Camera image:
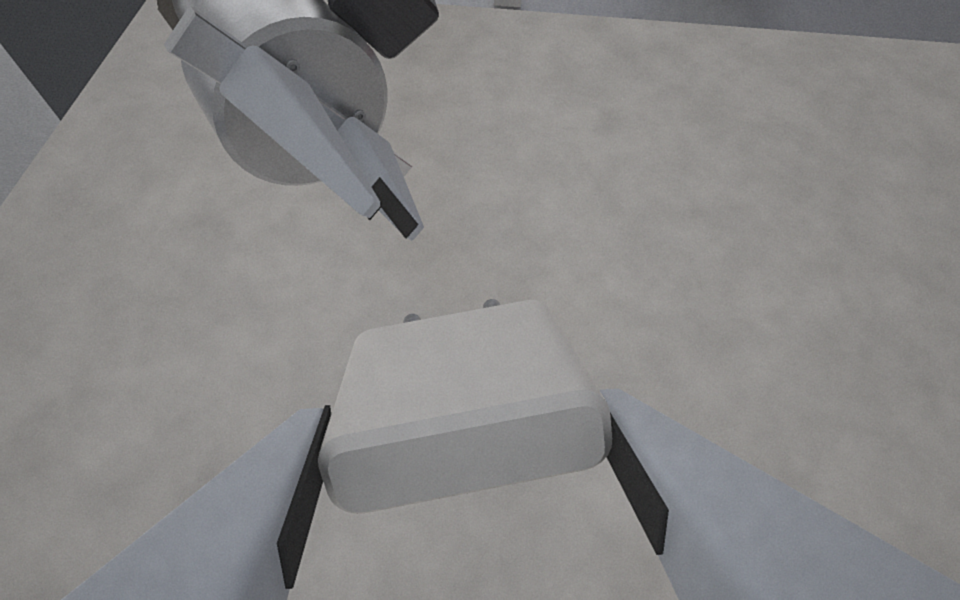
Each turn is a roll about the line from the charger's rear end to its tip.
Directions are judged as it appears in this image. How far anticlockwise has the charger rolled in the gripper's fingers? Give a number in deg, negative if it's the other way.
+8

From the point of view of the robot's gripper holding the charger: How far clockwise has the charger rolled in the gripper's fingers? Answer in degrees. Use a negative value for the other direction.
-8

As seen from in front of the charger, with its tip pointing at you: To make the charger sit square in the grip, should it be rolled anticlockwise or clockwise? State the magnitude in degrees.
8° anticlockwise

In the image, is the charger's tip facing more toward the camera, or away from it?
Away
